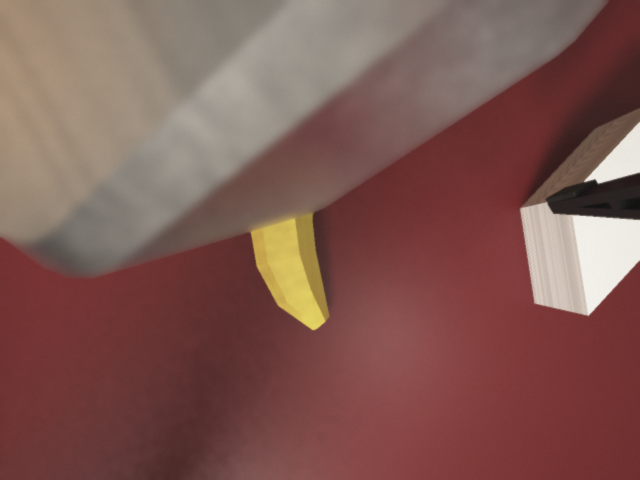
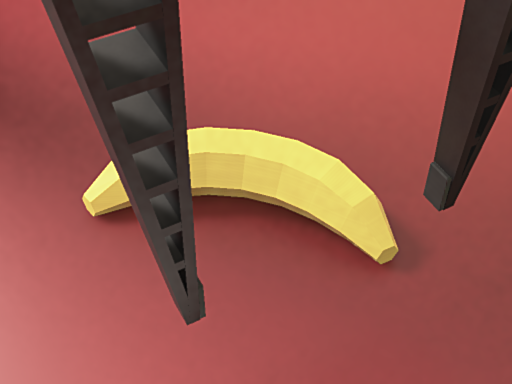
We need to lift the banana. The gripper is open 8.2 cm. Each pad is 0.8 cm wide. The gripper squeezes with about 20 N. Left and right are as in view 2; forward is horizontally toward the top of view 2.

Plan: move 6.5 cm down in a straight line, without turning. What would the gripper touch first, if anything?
The table
